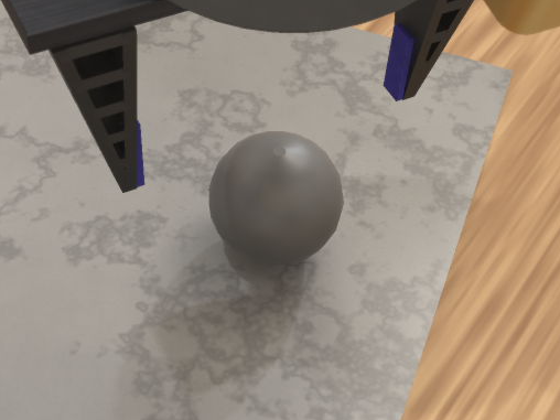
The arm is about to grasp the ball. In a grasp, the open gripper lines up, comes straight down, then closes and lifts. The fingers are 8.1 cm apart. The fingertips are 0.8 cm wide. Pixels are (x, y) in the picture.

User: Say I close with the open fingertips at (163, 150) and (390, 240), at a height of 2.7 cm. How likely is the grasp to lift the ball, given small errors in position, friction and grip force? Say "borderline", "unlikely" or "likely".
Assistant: borderline
